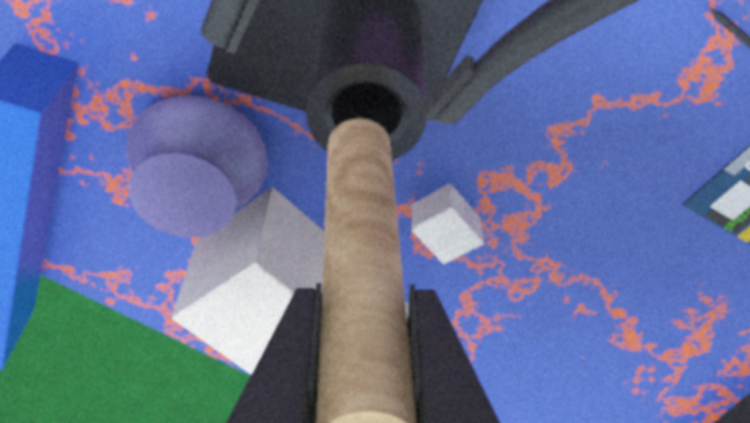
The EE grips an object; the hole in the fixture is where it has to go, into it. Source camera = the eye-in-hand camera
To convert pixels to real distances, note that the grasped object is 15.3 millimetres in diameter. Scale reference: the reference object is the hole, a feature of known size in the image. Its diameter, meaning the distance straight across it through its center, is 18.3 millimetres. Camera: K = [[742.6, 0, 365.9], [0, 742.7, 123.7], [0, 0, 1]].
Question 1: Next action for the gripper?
Swing the object's tail end 3° left and 4° away from the camera, pivoting on its leading end. Shift the object 1 mm right and 2 mm toward the camera. Then slide it straight in.
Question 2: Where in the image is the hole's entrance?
(366, 116)
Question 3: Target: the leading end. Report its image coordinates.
(359, 145)
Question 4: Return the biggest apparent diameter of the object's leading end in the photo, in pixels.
62 px
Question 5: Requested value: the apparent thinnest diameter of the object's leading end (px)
52 px
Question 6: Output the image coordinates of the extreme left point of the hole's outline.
(330, 114)
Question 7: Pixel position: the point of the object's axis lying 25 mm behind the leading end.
(360, 206)
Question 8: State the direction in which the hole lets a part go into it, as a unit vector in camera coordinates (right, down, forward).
[0.03, -0.56, 0.83]
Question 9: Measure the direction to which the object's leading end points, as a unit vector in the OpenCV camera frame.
[-0.02, -0.50, 0.87]
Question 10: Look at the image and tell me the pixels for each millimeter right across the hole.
3.9
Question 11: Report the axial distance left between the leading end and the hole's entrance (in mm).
11 mm
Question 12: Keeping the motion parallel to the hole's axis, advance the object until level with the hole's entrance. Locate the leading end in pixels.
(360, 121)
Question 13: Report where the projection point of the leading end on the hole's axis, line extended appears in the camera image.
(364, 140)
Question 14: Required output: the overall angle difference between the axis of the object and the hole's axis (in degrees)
5°
